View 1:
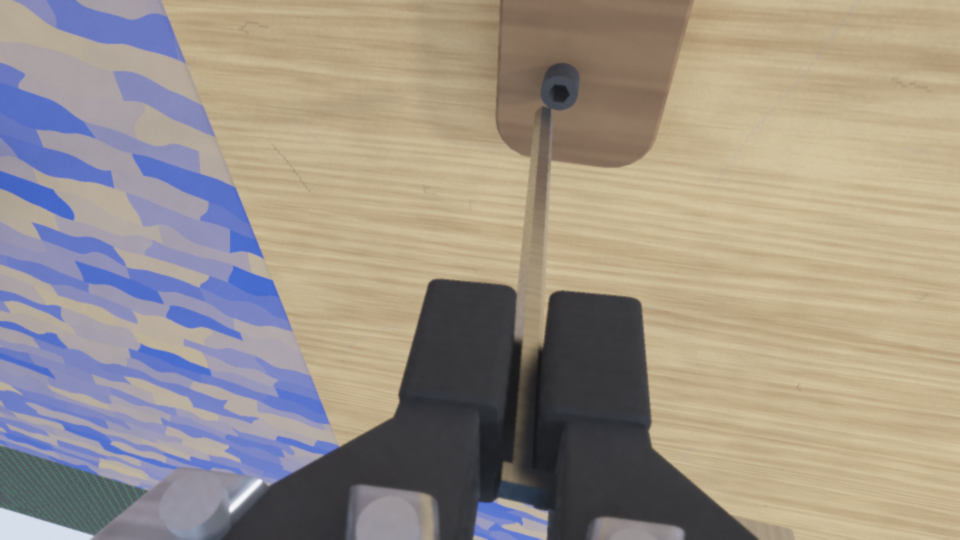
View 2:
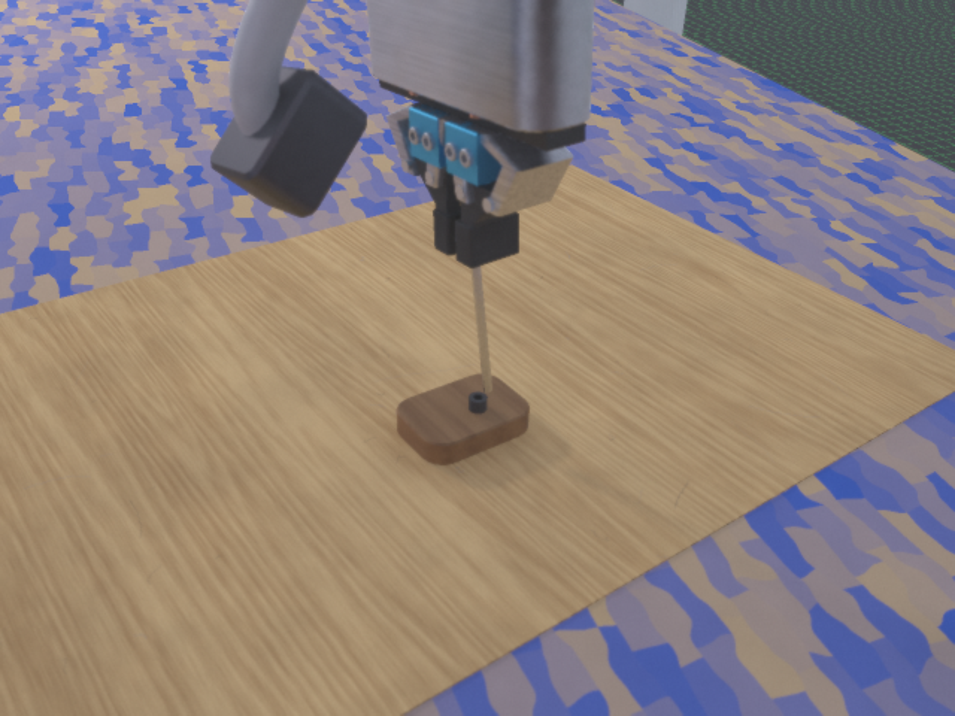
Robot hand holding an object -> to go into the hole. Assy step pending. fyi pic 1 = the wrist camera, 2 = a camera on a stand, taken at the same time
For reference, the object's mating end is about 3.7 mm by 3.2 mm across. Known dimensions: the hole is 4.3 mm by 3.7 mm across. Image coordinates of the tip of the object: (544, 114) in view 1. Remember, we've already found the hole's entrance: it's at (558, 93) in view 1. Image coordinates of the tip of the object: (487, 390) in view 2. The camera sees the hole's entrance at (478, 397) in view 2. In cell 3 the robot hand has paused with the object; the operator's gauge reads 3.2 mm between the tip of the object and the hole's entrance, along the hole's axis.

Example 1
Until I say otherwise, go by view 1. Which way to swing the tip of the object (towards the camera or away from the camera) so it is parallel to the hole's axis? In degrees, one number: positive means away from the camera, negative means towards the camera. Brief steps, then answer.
Tip at (544, 114)
50 mm back along its center line: (531, 286)
If it were straight, that would be at (498, 307)
The difference has a component of 25.3 px towards the camera
At about 4.89 px/mm, that's 25.3 / 4.89 = 5.2 mm
Its rear end leans asin(5.2 / 50) = 6° that way, so its tip points away from the camera
So: -6
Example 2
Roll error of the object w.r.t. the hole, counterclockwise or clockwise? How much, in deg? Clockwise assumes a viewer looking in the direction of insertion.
clockwise, 12°
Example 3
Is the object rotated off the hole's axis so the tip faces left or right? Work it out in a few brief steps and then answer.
Tip at (544, 114)
50 mm back along its center line: (531, 286)
If it were straight, that would be at (498, 307)
The difference has a component of 27.5 px right
At about 7.5 px/mm, that's 27.5 / 7.5 = 3.7 mm
Its rear end leans asin(3.7 / 50) = 4° that way, so its tip points left
So: left
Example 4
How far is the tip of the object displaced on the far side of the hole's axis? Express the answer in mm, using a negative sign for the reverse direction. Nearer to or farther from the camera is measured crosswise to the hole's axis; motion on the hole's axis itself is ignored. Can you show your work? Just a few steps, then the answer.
View 1: tip at (544, 114), hole at (558, 93)
View 2: tip at (487, 390), hole at (478, 397)
Let g be the gap along the axis, d the offset away from view 1's camera, and s the offset to the right in view 1
s ≈ -1.9 mm
In view 1 it looks 4.2 mm out along the axis: 0.49 g + 0.87 d + 0.01 s = 4.2
In view 2 it looks 2.6 mm out along the axis: 0.82 g + 0.3 d + 0.49 s = 2.6
Solving: g = 3.2 mm, d = 3.1 mm
So: 3.1
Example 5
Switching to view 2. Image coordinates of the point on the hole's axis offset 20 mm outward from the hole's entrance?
(480, 353)
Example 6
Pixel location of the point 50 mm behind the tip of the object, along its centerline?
(476, 275)
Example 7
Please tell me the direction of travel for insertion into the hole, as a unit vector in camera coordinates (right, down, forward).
[-0.04, 0.84, 0.54]
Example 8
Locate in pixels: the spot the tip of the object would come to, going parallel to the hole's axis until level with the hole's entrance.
(487, 397)
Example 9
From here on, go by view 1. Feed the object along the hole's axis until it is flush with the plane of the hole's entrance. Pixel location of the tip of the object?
(546, 105)
